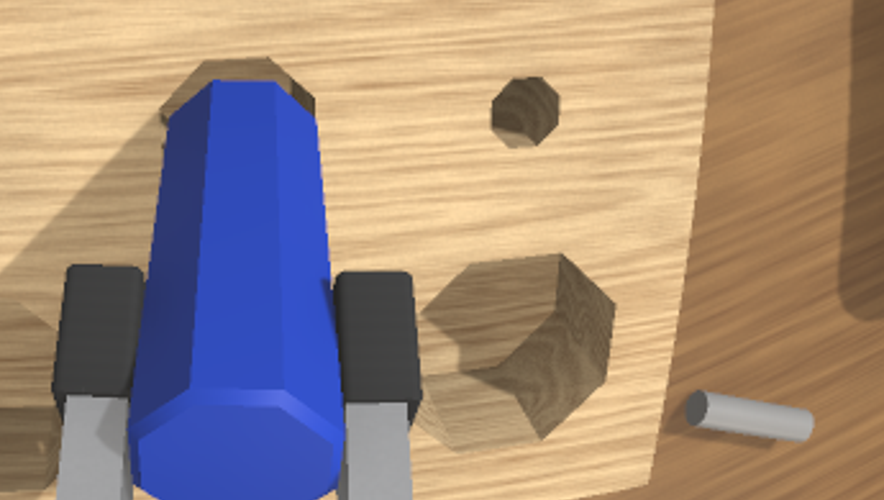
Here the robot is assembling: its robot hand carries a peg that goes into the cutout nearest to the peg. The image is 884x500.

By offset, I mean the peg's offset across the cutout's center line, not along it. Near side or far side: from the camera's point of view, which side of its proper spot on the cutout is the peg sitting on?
Near side
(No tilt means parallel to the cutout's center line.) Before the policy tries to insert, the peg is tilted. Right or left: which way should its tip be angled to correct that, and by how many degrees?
Left, 9 degrees
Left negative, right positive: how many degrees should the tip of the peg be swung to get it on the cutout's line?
-9°
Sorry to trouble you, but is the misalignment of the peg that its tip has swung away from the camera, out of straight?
No
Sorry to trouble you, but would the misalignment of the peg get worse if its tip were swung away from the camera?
No
